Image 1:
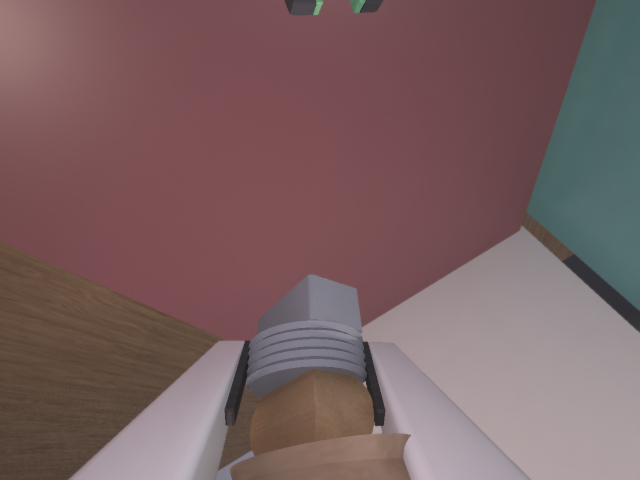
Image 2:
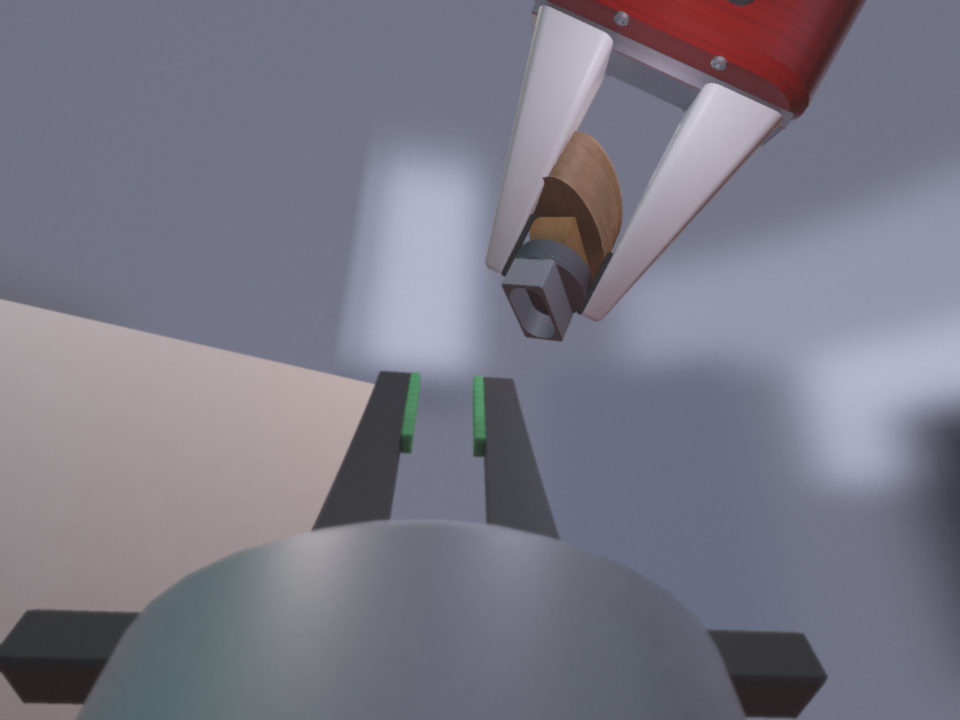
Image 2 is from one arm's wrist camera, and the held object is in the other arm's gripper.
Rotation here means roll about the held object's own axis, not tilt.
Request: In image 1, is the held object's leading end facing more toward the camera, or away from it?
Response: Away
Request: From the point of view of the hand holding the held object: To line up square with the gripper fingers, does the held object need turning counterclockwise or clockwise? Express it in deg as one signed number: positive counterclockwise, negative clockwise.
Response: +32
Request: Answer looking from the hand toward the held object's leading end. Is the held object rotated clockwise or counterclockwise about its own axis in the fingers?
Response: Clockwise
